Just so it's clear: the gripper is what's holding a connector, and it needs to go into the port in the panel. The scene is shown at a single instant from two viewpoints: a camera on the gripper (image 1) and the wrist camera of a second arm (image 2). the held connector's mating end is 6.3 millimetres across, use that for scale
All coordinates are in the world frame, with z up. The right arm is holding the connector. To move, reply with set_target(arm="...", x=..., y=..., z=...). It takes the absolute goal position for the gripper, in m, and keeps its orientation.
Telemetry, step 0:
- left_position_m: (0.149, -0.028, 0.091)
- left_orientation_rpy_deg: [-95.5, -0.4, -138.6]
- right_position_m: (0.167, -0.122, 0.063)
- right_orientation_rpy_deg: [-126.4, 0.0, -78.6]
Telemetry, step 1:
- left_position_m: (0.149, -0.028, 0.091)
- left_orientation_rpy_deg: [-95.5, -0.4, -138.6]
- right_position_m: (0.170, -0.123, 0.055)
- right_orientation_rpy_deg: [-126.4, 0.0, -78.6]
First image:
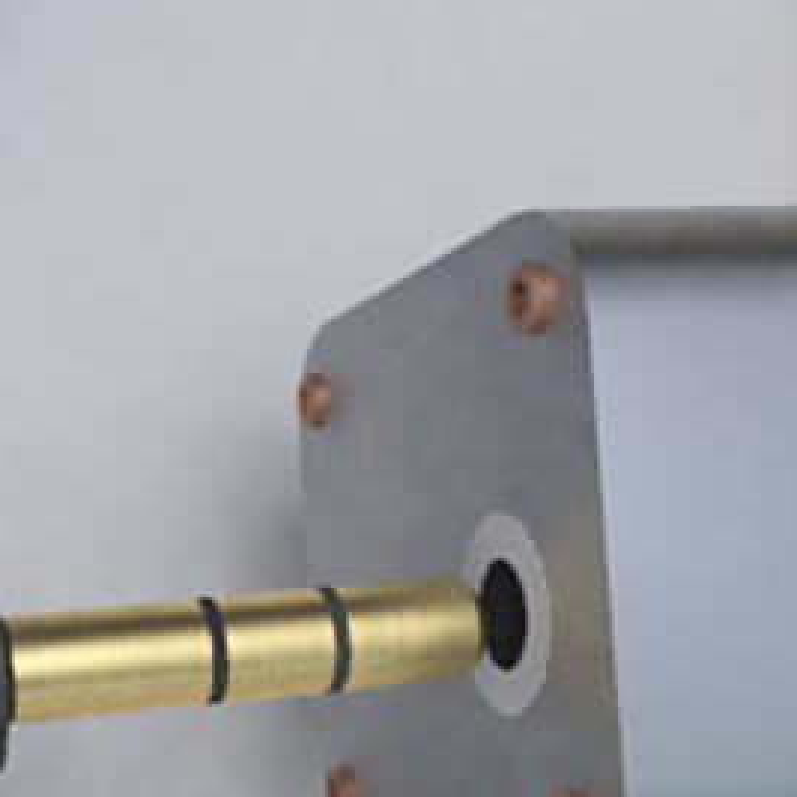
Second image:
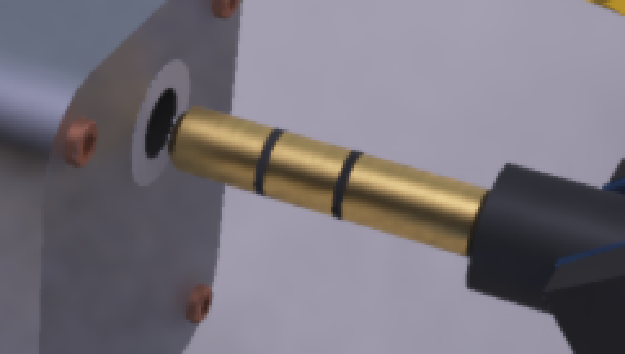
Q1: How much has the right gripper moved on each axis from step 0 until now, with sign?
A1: (0.003, -0.001, -0.008)

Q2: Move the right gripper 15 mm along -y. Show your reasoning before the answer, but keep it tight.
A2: Now at (0.170, -0.123, 0.055)
Move by (0.000, -0.015, 0.000)
x: 0.170 + 0.000 = 0.170
y: -0.123 - 0.015 = -0.138
z: 0.055 + 0.000 = 0.055
Answer: set_target(arm="right", x=0.170, y=-0.138, z=0.055)
